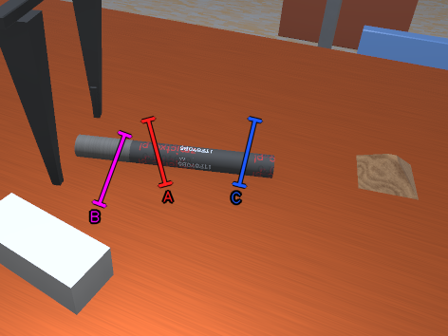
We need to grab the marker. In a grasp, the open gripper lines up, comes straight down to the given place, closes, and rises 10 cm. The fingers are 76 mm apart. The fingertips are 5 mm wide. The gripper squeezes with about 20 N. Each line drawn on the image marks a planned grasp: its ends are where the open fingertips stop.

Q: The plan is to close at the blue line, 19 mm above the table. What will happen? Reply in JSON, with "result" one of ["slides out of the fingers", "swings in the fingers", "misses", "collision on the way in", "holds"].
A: {"result": "misses"}
